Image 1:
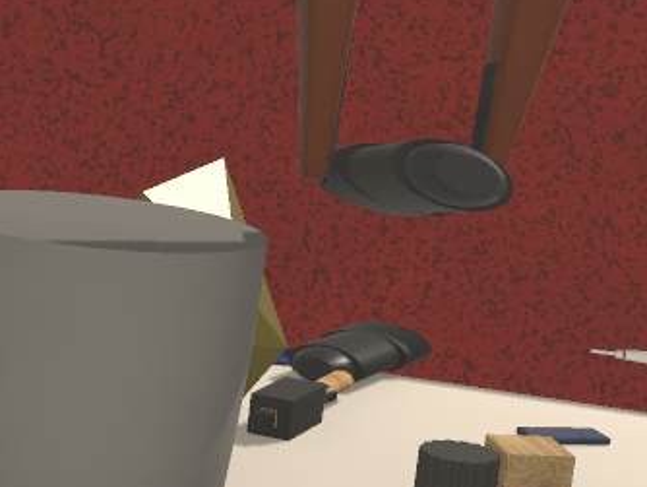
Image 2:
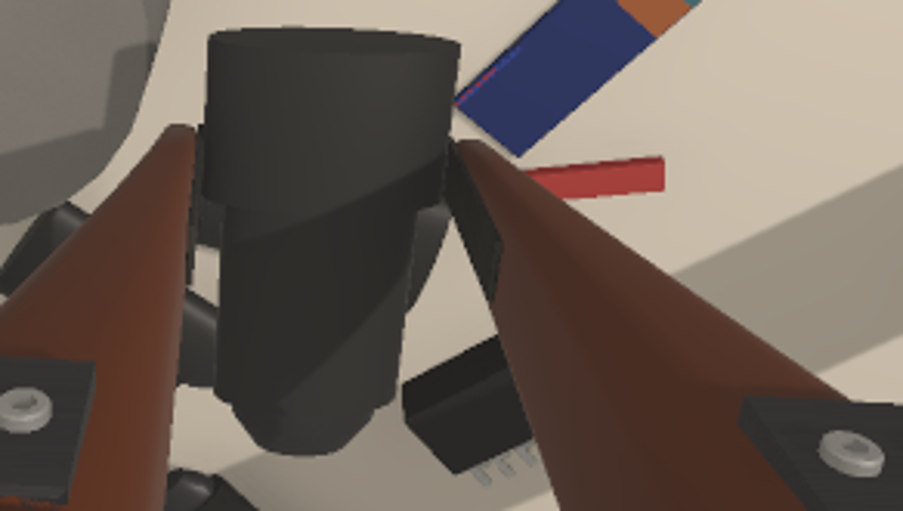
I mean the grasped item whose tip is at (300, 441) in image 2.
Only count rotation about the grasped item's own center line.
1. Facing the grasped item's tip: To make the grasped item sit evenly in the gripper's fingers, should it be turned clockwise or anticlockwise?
Anticlockwise

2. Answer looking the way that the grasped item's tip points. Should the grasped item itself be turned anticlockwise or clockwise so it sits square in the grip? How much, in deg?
Clockwise, 5.3°

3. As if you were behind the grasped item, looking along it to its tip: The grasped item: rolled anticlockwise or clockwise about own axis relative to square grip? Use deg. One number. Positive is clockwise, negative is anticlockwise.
-5.3
